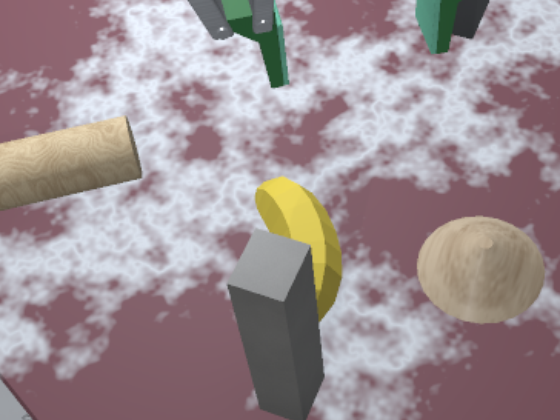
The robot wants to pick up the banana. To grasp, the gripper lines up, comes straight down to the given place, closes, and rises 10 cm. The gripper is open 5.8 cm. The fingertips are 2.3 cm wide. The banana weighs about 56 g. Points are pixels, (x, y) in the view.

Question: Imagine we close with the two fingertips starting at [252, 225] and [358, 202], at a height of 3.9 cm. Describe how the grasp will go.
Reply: The fingers miss it, and close on air.
